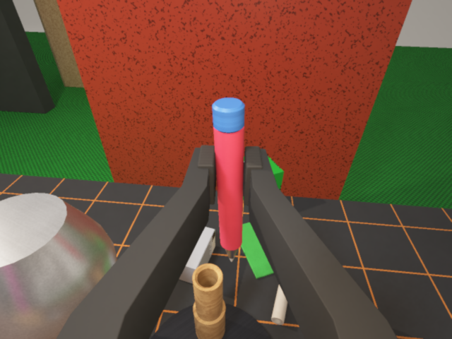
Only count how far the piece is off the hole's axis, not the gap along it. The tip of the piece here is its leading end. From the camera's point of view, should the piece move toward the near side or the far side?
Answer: Toward the near side.
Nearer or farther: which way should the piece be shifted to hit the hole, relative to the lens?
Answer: Nearer
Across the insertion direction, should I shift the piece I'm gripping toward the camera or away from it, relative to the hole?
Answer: I should shift it toward the camera.
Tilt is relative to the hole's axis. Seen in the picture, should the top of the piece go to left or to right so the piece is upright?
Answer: right
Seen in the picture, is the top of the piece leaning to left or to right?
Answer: left
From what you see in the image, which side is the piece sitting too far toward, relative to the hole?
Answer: The right
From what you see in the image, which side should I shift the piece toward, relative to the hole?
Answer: The left
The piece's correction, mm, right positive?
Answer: -15 mm
